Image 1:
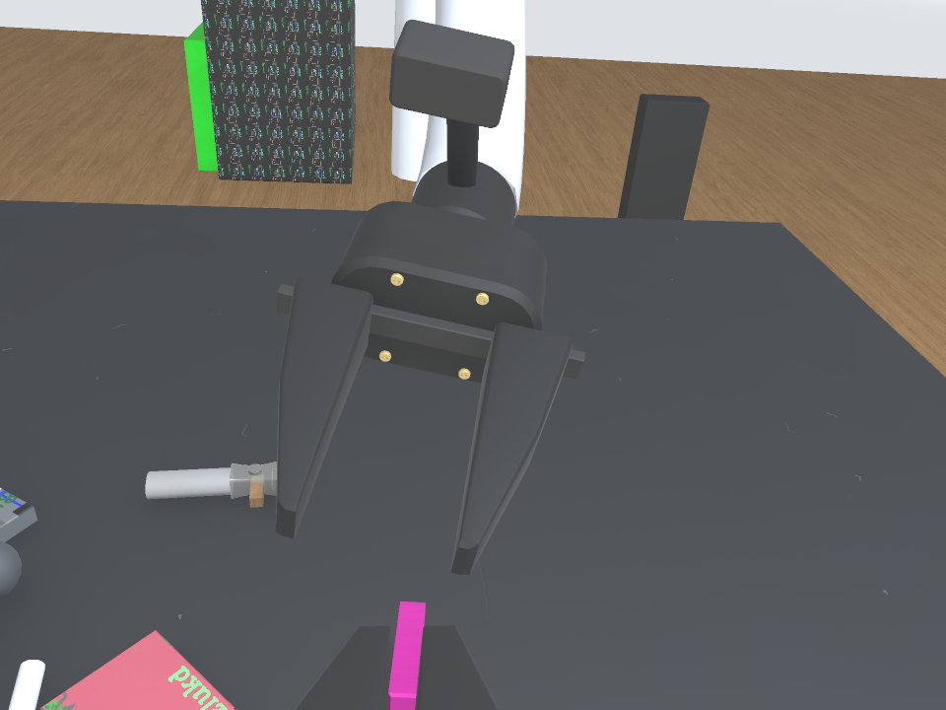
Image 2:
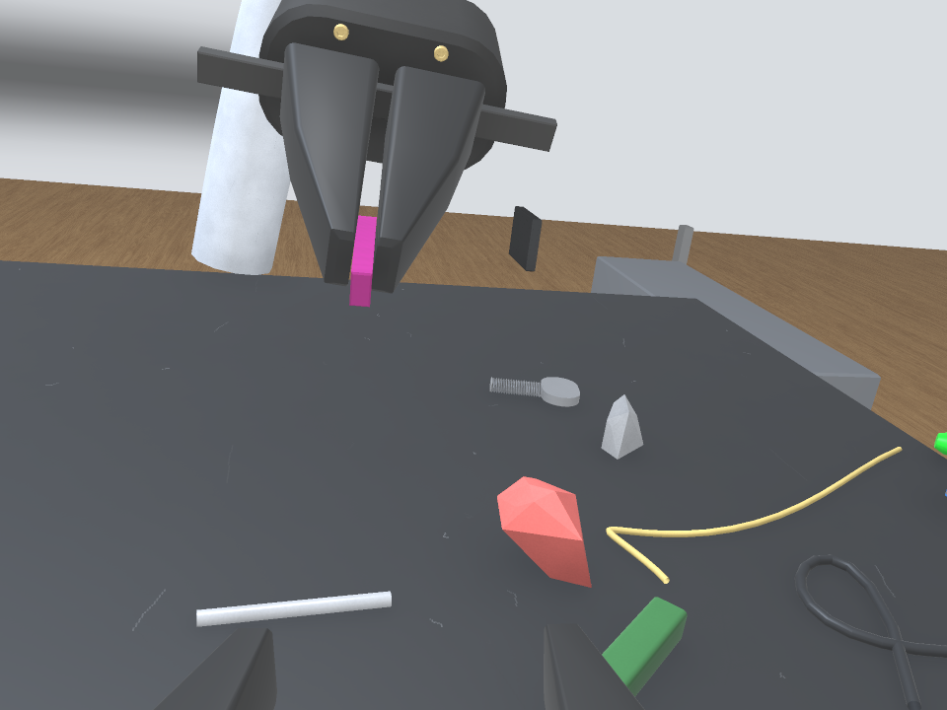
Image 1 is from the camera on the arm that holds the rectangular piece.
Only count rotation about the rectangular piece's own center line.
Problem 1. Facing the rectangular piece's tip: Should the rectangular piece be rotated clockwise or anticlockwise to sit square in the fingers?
clockwise
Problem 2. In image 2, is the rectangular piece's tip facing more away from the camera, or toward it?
toward
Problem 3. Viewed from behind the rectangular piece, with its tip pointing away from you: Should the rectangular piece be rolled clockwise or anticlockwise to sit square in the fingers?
anticlockwise
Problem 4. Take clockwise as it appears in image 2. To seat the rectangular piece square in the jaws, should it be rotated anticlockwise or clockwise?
clockwise
